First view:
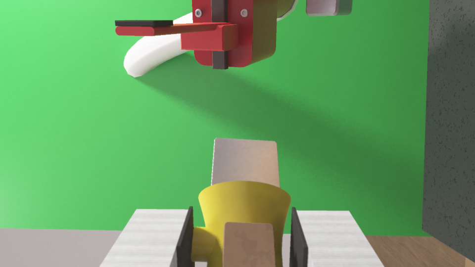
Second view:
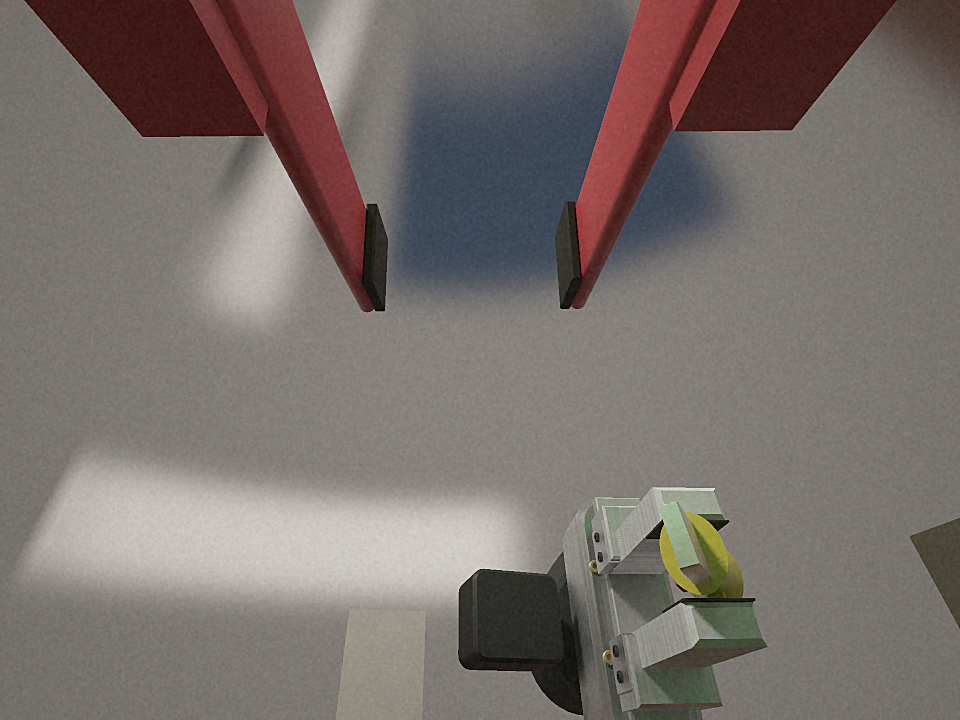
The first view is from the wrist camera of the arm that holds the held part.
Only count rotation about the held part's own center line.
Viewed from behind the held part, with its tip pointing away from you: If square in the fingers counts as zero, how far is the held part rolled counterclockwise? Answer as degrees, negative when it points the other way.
-5
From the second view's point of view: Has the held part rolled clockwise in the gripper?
no
